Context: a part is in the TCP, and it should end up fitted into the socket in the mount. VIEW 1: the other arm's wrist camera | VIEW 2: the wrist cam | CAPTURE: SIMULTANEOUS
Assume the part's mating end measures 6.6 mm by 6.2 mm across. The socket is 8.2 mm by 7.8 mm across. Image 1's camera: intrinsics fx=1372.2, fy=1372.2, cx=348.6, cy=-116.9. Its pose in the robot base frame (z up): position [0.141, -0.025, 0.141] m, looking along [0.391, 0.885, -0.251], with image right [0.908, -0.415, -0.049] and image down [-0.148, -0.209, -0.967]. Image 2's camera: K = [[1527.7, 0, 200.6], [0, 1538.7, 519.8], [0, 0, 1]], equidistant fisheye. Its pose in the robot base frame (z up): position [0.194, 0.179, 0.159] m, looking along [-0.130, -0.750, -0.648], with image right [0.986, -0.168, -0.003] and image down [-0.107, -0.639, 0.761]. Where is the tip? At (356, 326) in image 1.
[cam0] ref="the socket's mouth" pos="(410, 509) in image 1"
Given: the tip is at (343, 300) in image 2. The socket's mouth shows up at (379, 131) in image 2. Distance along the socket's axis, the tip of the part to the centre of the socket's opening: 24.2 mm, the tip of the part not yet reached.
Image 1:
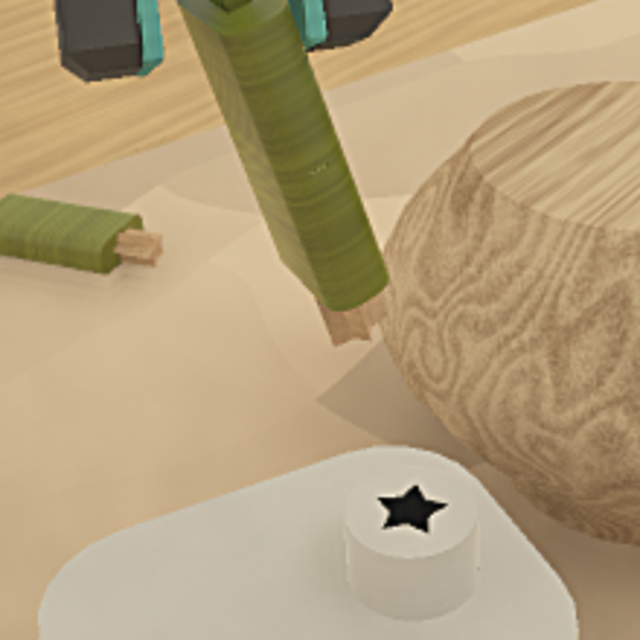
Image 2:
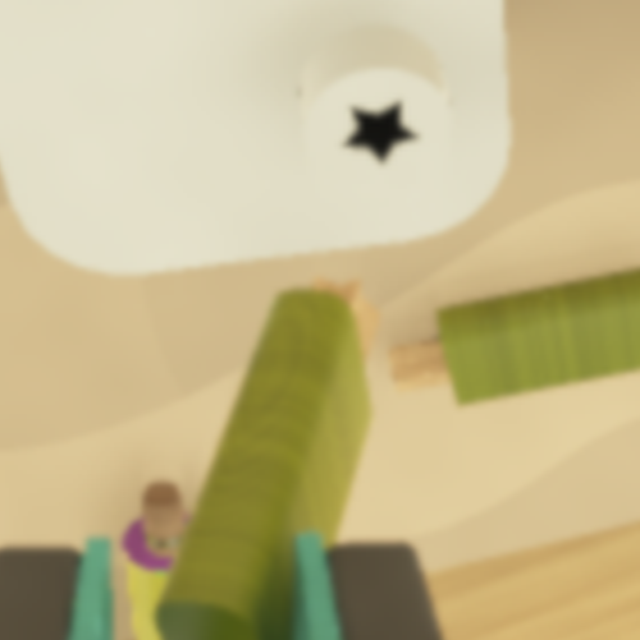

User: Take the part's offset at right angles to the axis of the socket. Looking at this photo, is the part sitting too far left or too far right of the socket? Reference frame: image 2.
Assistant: It's sitting too far left.
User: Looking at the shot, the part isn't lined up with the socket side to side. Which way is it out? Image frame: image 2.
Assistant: Left
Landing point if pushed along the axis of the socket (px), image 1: (367, 524)
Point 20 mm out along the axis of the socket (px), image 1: (403, 349)
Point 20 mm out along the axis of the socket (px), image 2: (398, 263)
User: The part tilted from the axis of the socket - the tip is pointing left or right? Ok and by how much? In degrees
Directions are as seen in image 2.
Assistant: 16° right
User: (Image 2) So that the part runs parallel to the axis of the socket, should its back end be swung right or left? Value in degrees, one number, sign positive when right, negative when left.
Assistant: 16
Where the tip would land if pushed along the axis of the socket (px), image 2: (326, 136)
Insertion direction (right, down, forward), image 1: [0.05, 0.97, 0.25]
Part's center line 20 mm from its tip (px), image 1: (295, 168)
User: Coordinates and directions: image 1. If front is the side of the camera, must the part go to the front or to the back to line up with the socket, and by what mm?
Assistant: To the back, 2.0 mm.
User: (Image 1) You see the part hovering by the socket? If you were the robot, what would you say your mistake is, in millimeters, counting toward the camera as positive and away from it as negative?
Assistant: +2.0 mm
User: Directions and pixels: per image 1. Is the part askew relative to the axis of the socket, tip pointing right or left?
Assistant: Right
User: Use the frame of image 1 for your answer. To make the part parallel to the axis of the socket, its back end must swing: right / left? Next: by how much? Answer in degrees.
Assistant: 15° right
